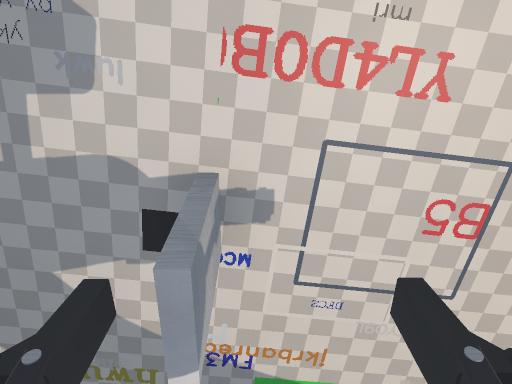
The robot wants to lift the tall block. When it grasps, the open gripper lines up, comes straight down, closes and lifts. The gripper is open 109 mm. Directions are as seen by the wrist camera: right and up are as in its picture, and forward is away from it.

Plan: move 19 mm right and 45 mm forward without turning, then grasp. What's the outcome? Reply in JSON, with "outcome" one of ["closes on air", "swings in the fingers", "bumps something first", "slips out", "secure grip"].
{"outcome": "bumps something first"}

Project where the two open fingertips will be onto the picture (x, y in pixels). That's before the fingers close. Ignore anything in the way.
[187, 270] and [393, 269]
